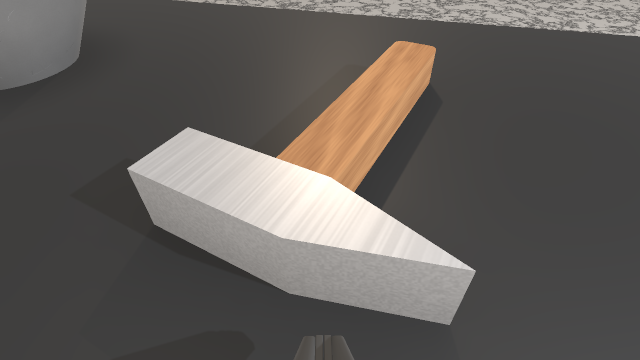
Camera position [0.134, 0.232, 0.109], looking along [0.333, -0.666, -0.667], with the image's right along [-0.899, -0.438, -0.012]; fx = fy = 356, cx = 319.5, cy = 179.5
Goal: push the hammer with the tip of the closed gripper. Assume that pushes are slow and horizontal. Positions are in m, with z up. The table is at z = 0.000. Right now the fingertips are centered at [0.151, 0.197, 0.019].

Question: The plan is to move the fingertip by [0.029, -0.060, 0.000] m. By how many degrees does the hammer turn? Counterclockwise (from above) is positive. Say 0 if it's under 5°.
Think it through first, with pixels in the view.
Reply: The push goes from [323, 343] to [322, 170].
In the view, it goes mostly up.
The center of mass is at [276, 204]. Projected to the push's height, it's at [274, 194].
The push's line passes right of the center of mass.
Pushing up, right of the center of mass, turns it counterclockwise.
Answer: 37

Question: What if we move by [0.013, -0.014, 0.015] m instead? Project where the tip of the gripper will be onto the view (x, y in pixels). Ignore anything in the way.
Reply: [300, 246]

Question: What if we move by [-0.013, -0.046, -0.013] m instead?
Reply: [413, 254]

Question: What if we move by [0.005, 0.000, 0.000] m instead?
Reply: [306, 335]

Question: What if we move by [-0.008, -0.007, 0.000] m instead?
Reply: [363, 333]

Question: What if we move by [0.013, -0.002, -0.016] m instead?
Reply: [286, 342]
